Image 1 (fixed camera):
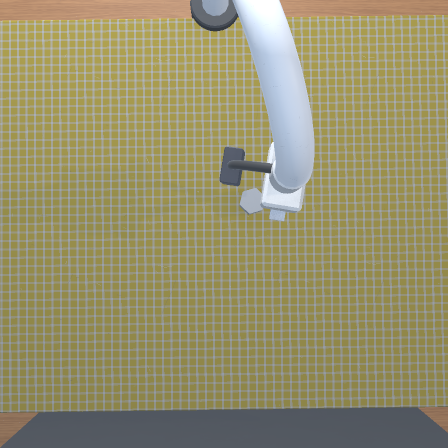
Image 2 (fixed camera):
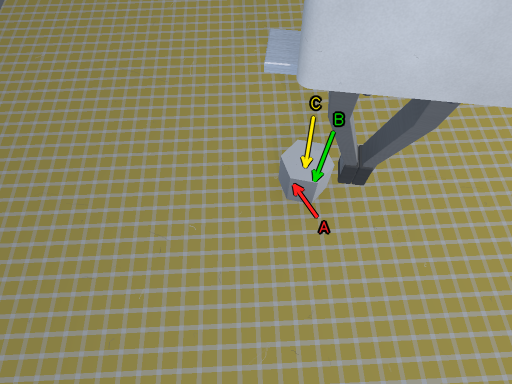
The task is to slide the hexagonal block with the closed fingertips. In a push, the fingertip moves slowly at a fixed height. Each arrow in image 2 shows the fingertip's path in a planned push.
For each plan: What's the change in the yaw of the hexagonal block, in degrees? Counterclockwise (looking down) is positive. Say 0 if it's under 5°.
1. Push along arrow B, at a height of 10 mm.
-18
